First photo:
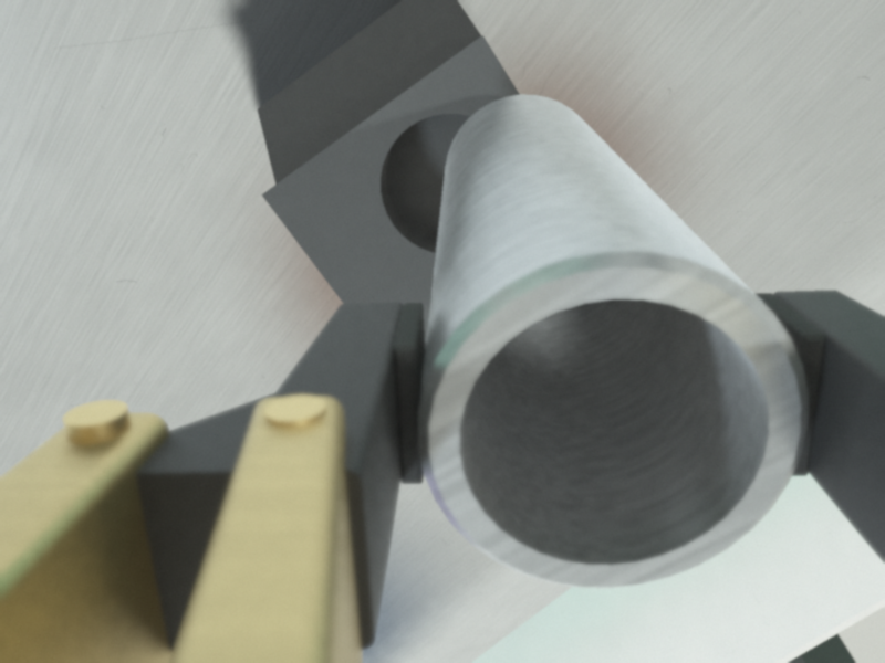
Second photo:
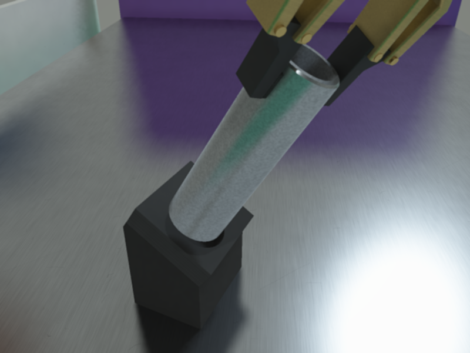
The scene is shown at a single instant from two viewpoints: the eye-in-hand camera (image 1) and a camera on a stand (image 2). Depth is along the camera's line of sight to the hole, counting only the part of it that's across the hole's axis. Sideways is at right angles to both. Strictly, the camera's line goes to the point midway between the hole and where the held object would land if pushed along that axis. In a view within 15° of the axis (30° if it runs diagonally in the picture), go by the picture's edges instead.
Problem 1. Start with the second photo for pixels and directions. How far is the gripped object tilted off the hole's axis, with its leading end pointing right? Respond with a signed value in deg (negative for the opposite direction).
3
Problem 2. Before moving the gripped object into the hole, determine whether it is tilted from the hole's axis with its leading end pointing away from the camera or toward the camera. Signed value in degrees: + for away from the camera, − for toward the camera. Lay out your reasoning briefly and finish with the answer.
If it were straight, the gripped object would be seen about 44° from end-on
It's seen about 46° from end-on
Its tail end leans 46 - 44 = 2° away from the camera, so its leading end points toward the camera
So: -2
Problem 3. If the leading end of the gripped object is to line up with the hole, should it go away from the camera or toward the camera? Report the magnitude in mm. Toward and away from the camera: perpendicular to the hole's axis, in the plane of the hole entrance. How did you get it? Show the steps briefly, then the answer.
Leading end at (196, 216), hole at (200, 223)
Gap along the axis ≈ 22.0 mm
Pushed straight in, it lands at (182, 233)
Its miss has a component of 19.7 px toward the camera
Scale that way ≈ 1.06 px/mm
Offset = 19.7 / 1.06 = 18.6 mm
So: 18.6 mm away
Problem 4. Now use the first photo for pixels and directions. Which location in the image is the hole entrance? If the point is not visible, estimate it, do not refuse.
(450, 186)
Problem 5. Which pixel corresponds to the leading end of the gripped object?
(522, 175)
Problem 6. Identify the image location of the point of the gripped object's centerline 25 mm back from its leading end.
(530, 199)
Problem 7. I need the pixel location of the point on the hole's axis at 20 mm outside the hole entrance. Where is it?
(448, 198)
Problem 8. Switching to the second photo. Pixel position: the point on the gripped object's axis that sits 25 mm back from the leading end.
(213, 192)
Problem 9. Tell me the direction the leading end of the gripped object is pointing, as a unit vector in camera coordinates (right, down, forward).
[-0.48, 0.65, 0.60]
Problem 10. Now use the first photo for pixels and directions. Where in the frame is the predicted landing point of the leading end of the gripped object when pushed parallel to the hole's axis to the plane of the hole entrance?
(517, 163)
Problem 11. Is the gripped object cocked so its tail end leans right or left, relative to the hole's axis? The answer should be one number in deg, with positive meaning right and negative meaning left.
0
